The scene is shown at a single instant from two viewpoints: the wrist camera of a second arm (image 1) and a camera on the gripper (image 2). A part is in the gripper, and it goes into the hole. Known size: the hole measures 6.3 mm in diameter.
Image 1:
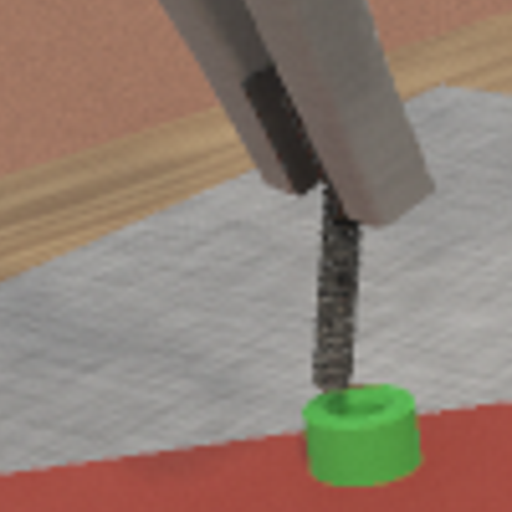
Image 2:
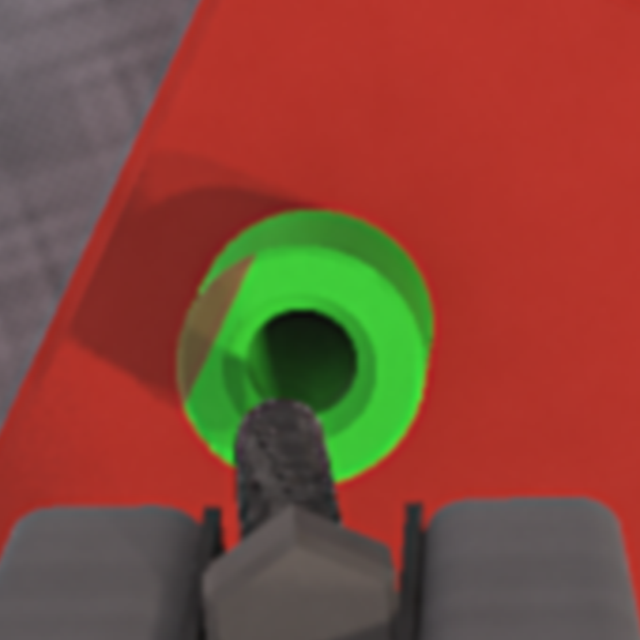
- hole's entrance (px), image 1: [358, 403]
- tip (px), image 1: [331, 384]
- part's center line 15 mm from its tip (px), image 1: [339, 271]
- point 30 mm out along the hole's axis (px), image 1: [330, 169]
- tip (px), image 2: [279, 441]
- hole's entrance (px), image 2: [299, 369]
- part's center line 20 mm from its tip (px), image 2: [292, 540]
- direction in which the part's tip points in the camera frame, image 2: [-0.15, 0.00, 0.99]
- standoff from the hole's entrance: 3.3 mm
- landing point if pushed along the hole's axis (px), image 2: [286, 420]
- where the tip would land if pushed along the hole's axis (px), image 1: [334, 408]
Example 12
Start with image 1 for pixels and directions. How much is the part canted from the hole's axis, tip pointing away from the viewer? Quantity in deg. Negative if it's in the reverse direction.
4
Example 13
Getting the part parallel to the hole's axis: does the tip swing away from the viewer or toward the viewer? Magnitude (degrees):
toward, 4°
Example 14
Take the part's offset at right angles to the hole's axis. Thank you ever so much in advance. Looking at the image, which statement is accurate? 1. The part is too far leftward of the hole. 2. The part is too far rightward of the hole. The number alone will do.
1
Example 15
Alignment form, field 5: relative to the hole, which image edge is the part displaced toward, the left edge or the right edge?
Left edge
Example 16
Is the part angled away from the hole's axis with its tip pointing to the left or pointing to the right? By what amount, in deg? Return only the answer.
left, 10°
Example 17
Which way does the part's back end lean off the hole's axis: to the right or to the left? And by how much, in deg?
right, 10°
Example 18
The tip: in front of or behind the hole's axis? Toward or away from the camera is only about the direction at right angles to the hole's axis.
in front
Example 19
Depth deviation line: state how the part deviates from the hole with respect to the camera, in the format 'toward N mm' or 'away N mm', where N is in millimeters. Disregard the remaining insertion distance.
toward 0.8 mm
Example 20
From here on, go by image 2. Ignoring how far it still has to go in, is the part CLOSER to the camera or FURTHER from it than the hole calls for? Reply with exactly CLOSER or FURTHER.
FURTHER
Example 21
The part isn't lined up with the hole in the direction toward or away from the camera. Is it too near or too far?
Too far
